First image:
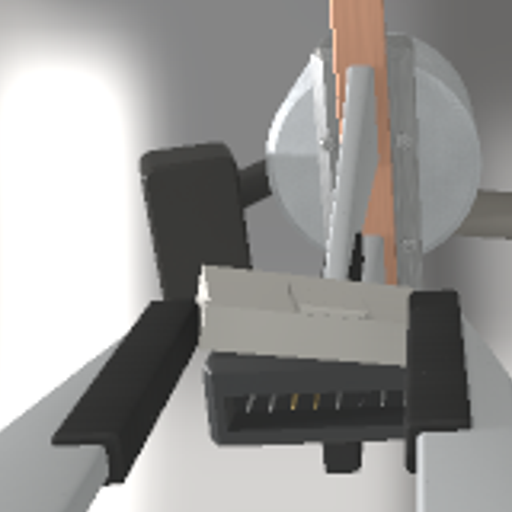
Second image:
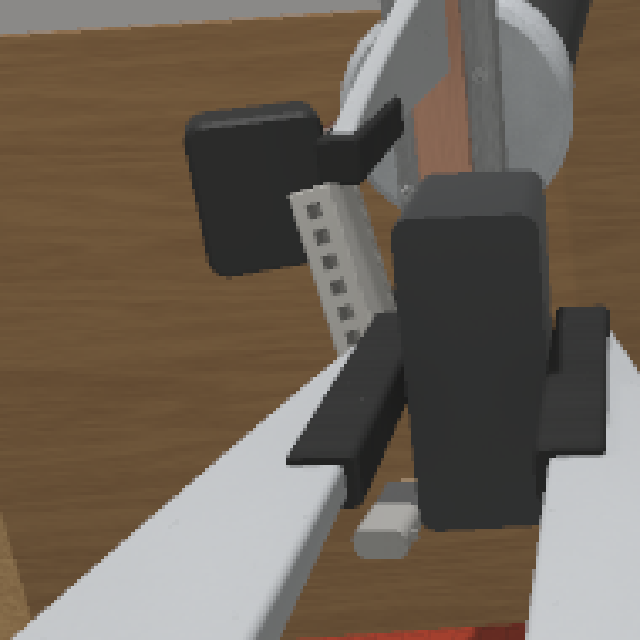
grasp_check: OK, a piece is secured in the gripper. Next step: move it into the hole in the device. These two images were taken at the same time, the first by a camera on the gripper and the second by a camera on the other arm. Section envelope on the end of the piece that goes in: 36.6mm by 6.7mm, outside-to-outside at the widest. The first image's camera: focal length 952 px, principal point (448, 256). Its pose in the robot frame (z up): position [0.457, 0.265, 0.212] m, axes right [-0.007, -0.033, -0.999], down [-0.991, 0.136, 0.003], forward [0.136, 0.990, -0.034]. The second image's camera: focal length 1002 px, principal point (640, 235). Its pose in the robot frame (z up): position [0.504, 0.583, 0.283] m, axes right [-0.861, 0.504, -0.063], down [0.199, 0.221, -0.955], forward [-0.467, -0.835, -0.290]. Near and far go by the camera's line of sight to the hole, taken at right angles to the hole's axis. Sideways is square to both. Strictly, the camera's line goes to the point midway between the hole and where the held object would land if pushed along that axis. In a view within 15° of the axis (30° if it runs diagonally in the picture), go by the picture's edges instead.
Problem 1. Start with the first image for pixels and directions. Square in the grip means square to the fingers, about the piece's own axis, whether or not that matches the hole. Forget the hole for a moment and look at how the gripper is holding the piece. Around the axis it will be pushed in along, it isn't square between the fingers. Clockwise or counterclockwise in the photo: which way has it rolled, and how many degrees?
clockwise, 15 degrees

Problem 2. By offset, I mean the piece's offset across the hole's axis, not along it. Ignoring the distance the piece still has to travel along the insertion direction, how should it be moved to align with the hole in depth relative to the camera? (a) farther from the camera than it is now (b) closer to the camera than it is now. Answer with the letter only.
a

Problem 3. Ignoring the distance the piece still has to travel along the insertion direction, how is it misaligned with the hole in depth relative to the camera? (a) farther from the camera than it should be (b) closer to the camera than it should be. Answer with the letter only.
b

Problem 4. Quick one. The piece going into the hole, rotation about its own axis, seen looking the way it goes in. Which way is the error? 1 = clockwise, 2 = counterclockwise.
1

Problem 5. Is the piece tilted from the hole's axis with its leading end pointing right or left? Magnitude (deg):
15 deg left

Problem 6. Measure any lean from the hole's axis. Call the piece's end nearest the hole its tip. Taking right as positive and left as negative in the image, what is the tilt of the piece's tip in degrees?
-15°
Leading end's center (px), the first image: (307, 294)
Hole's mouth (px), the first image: (325, 410)
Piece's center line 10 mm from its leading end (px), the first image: (317, 315)
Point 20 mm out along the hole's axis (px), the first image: (314, 467)
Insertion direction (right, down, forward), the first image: [-0.03, -0.32, 0.95]
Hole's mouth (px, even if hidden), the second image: (499, 308)
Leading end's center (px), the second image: (342, 299)
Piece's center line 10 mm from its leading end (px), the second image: (357, 294)
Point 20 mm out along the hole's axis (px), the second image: (507, 267)
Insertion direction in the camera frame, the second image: [0.06, 0.29, -0.95]
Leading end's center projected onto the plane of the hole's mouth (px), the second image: (334, 311)
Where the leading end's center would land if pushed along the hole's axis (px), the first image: (311, 283)
